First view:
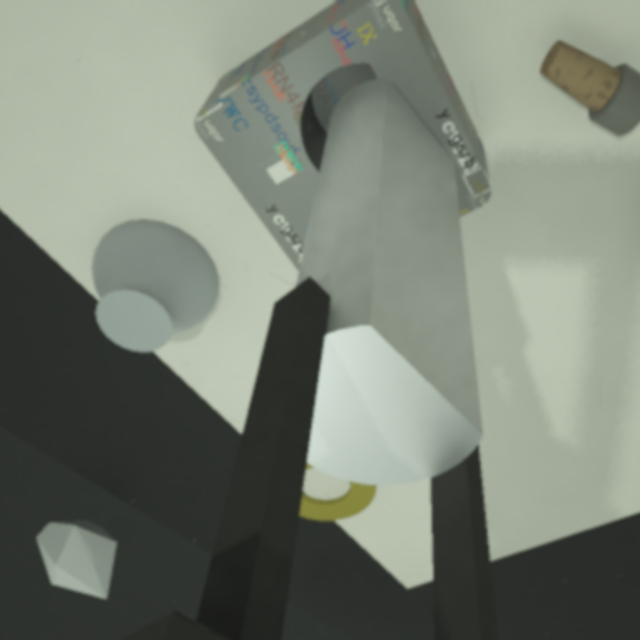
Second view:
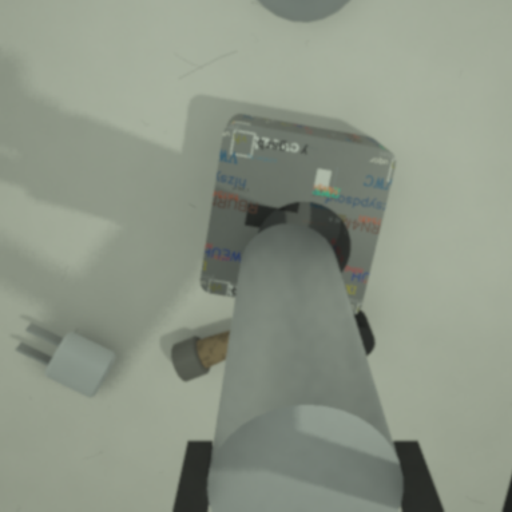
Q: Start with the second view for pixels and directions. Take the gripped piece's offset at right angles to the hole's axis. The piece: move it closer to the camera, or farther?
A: Closer
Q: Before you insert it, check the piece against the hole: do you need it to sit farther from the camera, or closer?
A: Closer
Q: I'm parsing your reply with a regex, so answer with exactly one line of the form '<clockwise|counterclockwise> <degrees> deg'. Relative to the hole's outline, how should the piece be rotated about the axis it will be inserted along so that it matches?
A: clockwise 10 deg
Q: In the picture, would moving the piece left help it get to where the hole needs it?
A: No
